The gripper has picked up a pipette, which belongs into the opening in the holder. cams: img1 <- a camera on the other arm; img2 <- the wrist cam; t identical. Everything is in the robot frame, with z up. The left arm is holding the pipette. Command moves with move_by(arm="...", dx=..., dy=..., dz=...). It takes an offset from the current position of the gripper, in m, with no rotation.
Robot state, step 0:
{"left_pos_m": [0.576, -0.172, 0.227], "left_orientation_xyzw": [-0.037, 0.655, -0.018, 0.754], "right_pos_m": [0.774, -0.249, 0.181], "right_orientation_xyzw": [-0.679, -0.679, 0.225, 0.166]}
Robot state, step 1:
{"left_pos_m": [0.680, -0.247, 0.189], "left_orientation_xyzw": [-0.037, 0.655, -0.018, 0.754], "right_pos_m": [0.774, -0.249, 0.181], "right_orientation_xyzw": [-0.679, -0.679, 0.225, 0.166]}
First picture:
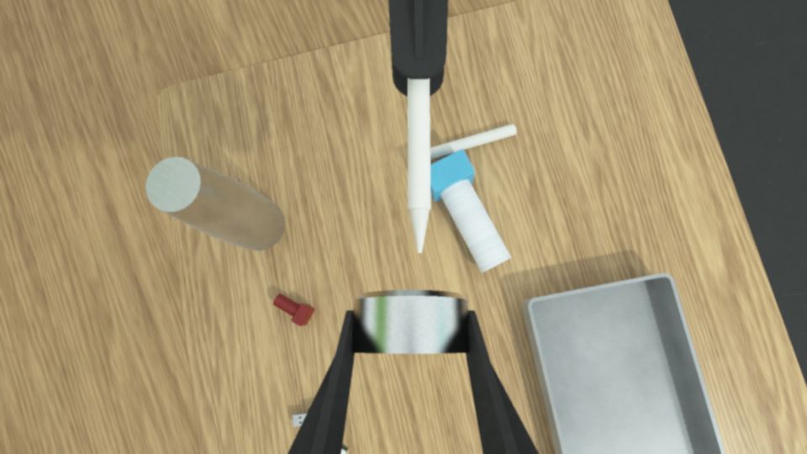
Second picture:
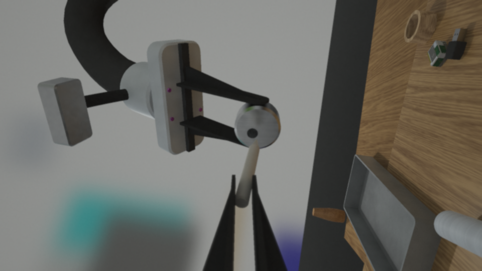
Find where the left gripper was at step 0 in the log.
[0.576, -0.172, 0.227]
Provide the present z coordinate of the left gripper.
0.189
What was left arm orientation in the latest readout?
[-0.037, 0.655, -0.018, 0.754]
